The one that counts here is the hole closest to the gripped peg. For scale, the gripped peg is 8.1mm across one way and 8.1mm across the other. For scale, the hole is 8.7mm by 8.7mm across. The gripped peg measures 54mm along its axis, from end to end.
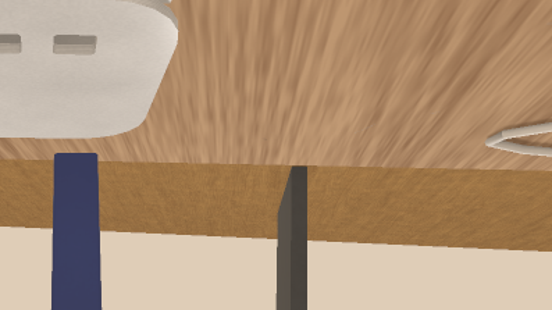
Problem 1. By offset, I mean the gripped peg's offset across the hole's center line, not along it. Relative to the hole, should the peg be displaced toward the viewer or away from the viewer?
Away from the viewer
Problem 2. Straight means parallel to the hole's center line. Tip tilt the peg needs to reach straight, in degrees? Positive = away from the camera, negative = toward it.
-19.2°
